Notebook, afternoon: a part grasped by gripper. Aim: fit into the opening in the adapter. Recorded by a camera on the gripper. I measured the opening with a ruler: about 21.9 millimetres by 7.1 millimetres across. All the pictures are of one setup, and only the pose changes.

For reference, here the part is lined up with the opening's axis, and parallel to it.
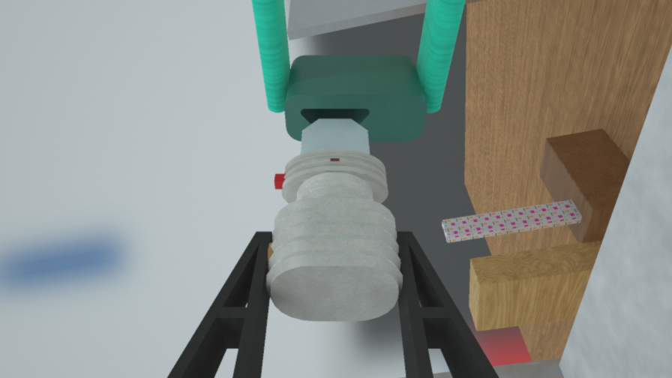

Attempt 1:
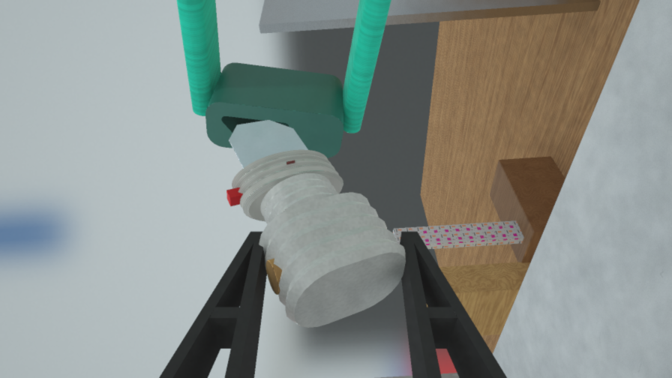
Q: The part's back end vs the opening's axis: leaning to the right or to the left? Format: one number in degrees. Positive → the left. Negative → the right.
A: -26
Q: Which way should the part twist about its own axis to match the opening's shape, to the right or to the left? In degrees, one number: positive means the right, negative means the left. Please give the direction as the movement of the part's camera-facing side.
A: +1
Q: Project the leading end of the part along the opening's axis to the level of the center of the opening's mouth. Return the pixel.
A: (257, 110)

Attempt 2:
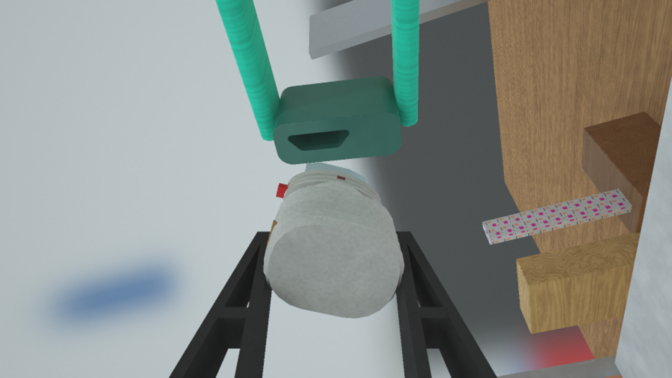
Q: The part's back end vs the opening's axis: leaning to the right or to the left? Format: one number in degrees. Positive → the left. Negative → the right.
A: 0
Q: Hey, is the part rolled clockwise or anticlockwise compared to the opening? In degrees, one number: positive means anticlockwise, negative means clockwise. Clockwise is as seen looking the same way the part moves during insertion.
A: -21
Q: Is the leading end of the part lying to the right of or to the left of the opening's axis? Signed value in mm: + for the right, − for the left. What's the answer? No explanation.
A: +5.5
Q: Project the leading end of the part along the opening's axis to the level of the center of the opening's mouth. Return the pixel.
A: (334, 148)

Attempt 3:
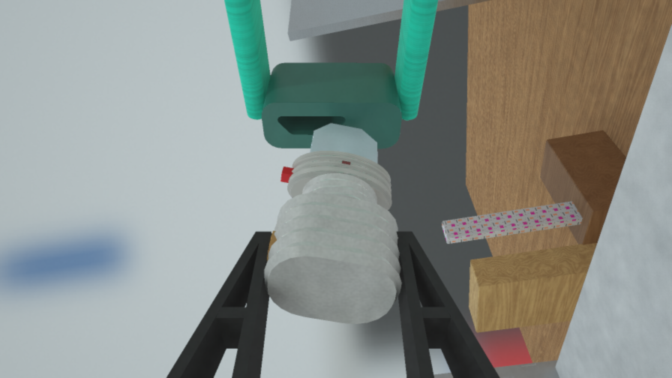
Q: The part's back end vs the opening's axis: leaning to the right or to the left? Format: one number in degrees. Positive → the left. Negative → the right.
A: +3
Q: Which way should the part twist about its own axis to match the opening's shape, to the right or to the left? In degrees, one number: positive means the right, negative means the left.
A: -10
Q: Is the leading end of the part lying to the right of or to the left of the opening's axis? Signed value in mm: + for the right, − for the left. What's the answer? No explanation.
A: +10.9
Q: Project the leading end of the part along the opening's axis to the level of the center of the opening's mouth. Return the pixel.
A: (345, 125)
